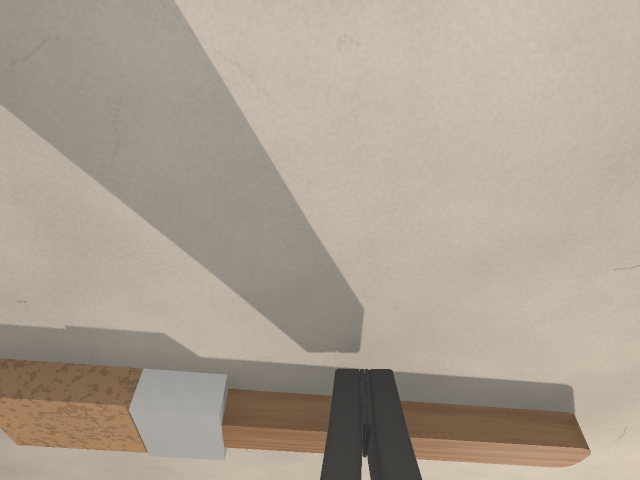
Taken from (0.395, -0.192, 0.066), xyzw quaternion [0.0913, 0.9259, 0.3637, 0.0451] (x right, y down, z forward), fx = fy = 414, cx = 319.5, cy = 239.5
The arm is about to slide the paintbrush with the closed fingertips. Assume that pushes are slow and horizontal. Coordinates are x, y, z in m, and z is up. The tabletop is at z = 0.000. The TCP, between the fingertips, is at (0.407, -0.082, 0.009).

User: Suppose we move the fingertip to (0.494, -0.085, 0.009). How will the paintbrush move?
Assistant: It slides, and turns counterclockwise by about 15° (seen from above).

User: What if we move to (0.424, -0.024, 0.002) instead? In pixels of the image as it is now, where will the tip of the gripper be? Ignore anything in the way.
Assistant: (337, 445)

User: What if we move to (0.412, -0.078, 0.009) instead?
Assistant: (346, 395)
